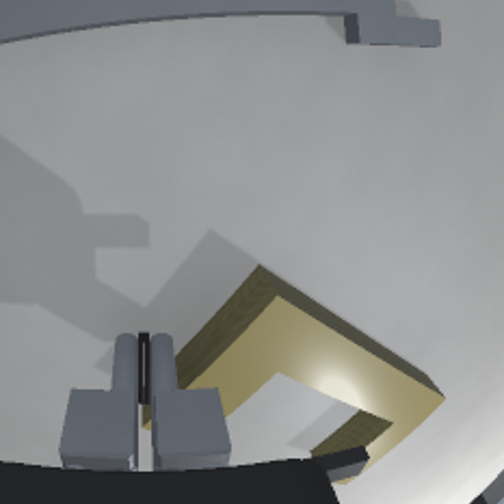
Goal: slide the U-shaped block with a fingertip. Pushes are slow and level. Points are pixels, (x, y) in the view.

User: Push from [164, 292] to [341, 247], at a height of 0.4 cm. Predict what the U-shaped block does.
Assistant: It slides, and turns clockwise by about 20° (seen from above).
